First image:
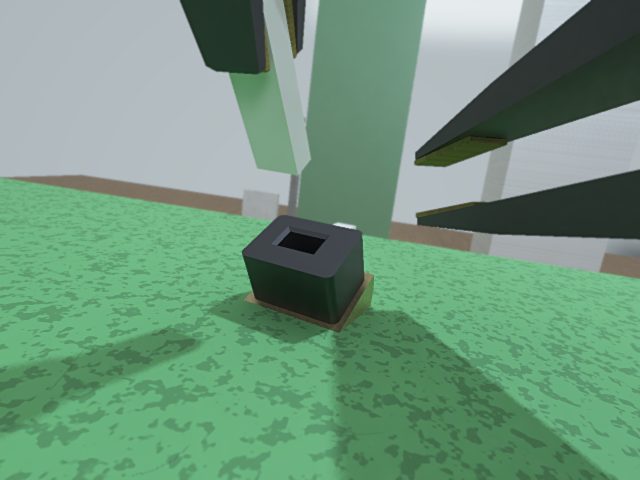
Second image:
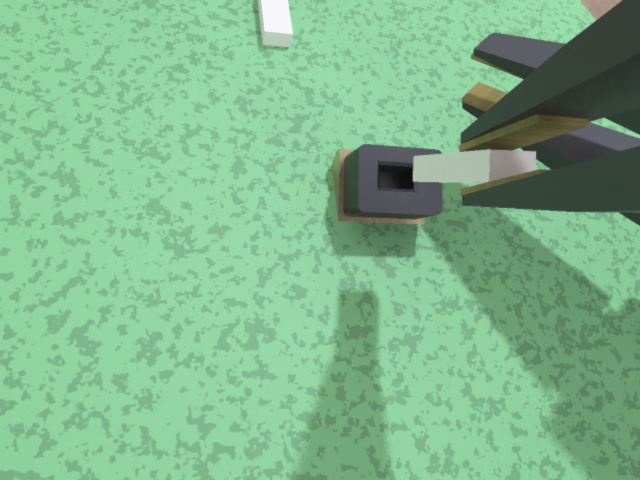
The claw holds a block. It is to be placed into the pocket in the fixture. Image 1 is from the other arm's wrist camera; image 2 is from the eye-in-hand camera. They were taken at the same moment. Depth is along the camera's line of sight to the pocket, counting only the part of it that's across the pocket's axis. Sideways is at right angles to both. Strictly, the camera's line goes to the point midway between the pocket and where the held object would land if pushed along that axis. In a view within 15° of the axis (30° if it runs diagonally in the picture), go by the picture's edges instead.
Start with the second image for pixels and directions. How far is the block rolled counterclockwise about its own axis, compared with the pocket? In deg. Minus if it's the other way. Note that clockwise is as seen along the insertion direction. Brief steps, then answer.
Across its tip, its midline runs from (431, 182) to (432, 156)
Matched to the pocket, that would run from (430, 182) to (432, 156)
So it's rolled about 2° counterclockwise
Final answer: 2
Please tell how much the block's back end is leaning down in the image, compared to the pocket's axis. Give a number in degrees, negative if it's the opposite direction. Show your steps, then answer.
Tip at (431, 169)
30 mm back along its center line: (475, 168)
If it were straight, that would be at (472, 153)
The difference has a component of 14.6 px down in the image
At about 3.06 px/mm, that's 14.6 / 3.06 = 4.8 mm
Its back end leans asin(4.8 / 30) = 9° that way, so its tip points up in the image
Final answer: 9
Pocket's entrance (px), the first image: (300, 239)
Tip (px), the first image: (284, 164)
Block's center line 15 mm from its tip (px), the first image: (274, 123)
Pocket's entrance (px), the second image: (398, 176)
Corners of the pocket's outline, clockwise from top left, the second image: (380, 164), (415, 166), (415, 189), (380, 187)
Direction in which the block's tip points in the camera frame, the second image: [-0.29, -0.11, 0.95]
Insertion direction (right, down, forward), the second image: [-0.25, 0.04, 0.97]
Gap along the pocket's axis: 33.5 mm
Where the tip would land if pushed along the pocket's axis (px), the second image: (398, 182)
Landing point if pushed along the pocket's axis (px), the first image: (297, 243)
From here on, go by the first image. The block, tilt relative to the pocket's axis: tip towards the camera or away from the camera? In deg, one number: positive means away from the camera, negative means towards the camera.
9
